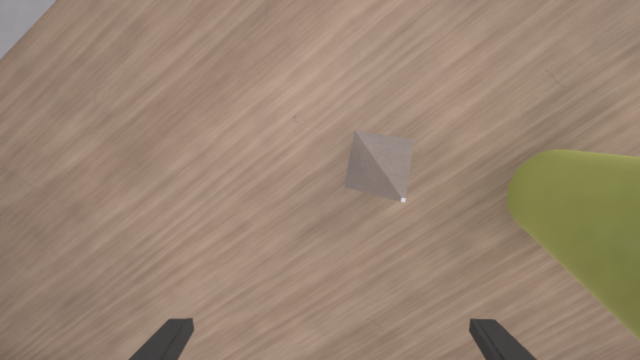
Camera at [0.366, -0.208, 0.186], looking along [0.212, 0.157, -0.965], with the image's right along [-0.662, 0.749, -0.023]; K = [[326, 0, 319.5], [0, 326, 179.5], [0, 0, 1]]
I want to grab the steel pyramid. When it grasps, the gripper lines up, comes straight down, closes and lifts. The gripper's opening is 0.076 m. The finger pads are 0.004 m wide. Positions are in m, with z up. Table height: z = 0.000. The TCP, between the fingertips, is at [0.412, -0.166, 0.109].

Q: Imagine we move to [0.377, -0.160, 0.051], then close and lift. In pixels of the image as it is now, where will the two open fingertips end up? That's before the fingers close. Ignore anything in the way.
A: [307, 188] and [484, 187]

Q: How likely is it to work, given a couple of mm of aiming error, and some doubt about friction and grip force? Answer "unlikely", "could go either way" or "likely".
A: likely
